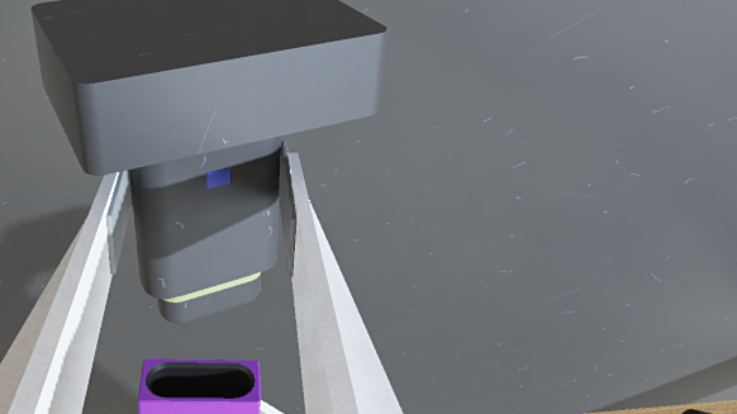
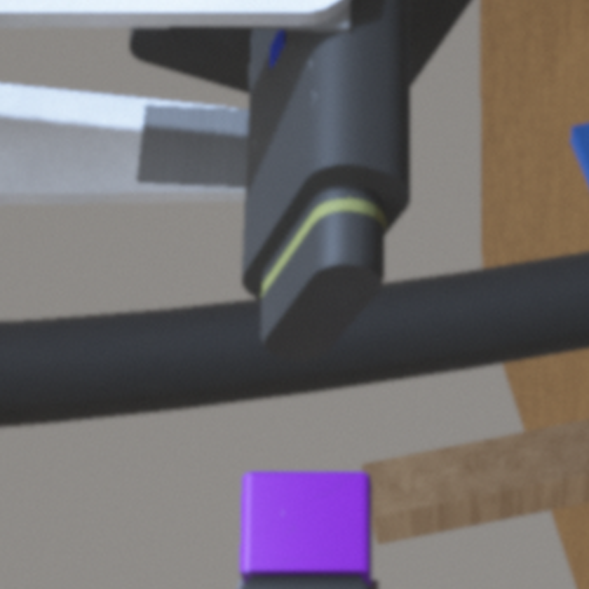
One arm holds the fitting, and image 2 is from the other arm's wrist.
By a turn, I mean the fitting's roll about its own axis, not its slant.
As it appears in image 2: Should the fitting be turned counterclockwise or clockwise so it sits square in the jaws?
counterclockwise

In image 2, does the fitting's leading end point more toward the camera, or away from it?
toward
